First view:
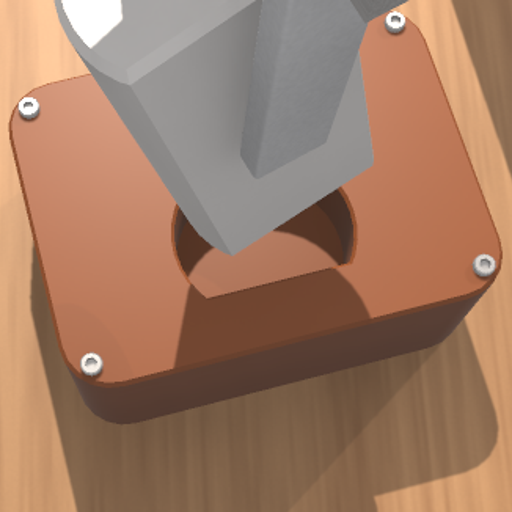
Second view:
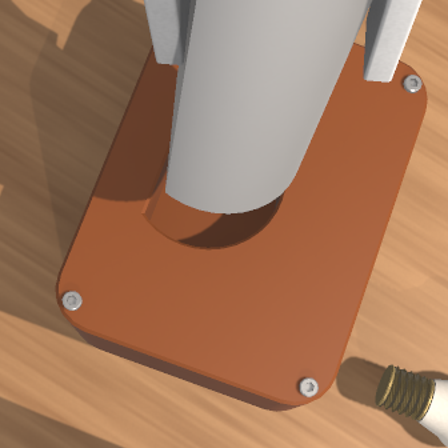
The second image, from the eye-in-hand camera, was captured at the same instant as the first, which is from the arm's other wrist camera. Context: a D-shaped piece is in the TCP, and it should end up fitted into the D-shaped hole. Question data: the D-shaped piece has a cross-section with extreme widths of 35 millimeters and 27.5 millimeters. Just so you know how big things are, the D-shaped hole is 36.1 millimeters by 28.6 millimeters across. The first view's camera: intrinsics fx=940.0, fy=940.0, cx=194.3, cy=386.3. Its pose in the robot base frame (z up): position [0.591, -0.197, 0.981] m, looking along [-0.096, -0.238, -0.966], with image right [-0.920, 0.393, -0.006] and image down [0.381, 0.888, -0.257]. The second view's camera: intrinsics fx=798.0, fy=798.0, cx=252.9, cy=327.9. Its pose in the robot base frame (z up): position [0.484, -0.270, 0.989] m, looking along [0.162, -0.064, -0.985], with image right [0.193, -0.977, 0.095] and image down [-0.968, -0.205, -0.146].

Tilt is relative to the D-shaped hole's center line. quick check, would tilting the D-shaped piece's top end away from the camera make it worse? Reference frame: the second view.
yes

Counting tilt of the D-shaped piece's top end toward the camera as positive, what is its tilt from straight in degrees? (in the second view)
-13°

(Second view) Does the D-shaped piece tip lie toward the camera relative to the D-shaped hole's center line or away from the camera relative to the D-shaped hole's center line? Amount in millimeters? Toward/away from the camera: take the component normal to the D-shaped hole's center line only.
toward, 1.1 mm

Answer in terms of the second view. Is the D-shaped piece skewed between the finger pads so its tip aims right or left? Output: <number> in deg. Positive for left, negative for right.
9

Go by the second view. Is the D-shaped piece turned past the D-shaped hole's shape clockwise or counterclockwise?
counterclockwise

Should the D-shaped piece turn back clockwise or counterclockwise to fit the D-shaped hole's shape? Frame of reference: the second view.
clockwise
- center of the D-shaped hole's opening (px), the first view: (264, 231)
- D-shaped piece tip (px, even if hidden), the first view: (273, 170)
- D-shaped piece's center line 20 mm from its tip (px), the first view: (253, 117)
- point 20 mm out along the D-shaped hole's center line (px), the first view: (271, 185)
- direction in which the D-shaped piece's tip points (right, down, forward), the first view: [0.24, 0.20, 0.95]
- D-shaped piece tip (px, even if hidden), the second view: (218, 142)
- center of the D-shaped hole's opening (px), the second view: (208, 172)
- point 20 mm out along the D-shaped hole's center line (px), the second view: (212, 140)
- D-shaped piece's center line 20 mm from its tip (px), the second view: (234, 81)
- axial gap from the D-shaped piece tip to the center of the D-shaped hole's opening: 22.3 mm
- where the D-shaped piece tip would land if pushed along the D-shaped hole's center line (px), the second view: (213, 177)
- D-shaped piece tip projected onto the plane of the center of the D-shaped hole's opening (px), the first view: (265, 223)

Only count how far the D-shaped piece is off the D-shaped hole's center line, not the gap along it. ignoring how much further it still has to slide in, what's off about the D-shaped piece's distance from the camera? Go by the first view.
it's too far

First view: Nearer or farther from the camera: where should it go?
nearer
